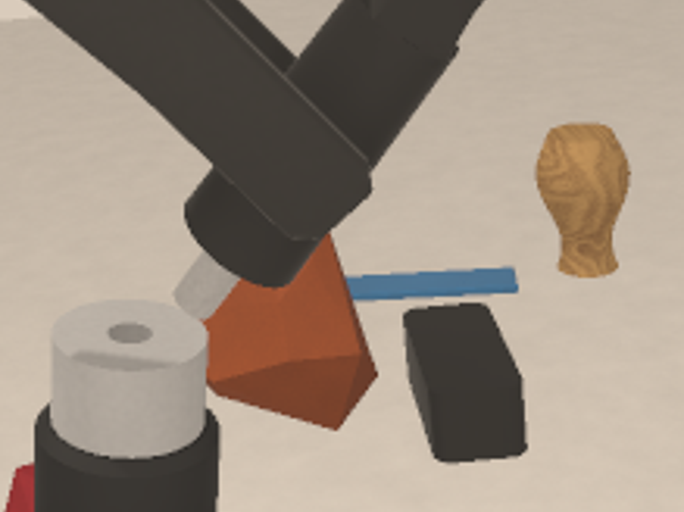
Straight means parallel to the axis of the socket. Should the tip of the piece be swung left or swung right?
It should be swung right.

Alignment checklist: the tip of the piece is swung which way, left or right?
left

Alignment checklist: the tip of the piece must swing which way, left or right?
right

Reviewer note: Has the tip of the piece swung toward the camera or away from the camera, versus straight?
The tip has swung 11.4° away from the camera.

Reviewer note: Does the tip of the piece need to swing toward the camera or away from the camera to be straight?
The tip needs to swing 11.4° toward the camera.

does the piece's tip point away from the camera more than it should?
yes

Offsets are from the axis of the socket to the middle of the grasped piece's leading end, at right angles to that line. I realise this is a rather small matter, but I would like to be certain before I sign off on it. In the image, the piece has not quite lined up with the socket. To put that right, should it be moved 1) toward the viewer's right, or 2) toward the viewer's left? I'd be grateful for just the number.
2

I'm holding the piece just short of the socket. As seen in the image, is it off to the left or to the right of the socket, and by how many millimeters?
To the right, 5.4 mm

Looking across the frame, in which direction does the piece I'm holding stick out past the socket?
To the right.

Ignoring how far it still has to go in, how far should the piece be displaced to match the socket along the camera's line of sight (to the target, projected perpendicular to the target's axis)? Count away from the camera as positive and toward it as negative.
+10.5 mm

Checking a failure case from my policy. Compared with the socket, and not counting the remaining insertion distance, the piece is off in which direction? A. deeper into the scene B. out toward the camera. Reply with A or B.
B

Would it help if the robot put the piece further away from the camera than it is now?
Yes
